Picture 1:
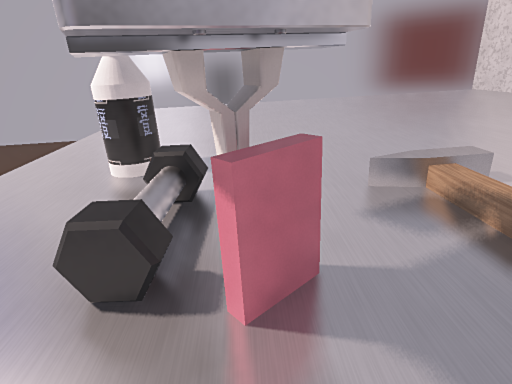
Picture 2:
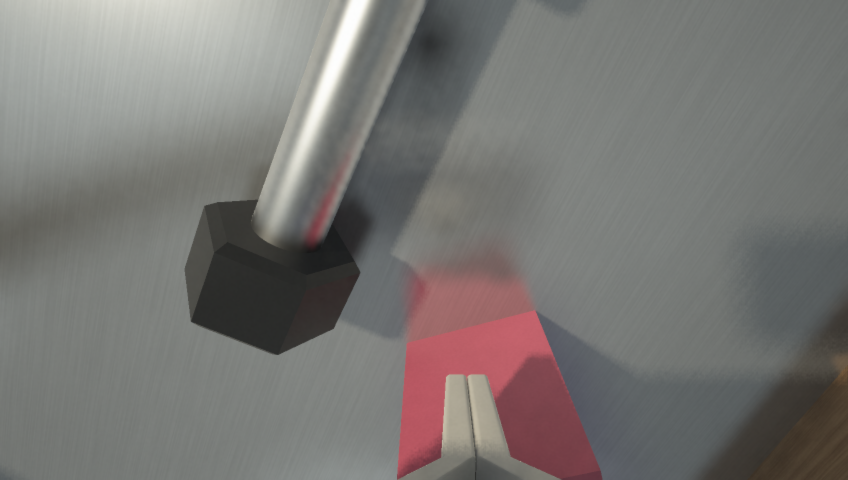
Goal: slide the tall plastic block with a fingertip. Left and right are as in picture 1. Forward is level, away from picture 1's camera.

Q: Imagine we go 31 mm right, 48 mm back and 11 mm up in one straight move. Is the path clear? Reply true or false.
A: false
